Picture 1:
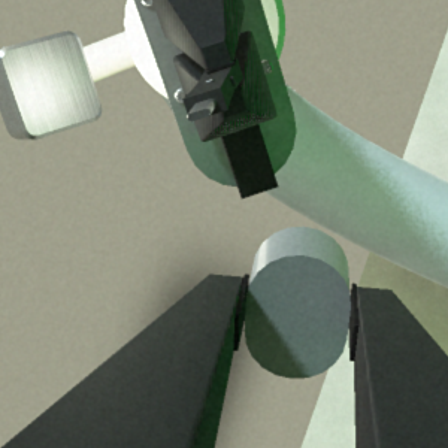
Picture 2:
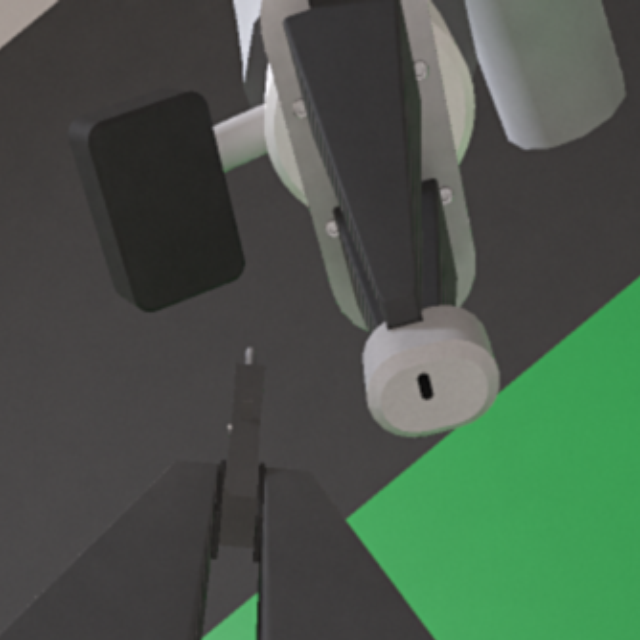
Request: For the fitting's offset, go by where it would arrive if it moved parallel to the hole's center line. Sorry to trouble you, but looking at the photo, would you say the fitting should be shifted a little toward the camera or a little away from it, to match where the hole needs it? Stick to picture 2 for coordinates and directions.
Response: away
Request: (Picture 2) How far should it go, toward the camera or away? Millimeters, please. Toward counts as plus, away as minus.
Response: -13.6 mm
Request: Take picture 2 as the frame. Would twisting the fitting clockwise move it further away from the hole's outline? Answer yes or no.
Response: Yes
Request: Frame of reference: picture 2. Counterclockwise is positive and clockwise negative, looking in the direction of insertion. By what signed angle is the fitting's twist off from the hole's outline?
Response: -21°
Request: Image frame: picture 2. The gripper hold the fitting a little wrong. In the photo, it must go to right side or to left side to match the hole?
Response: Right side
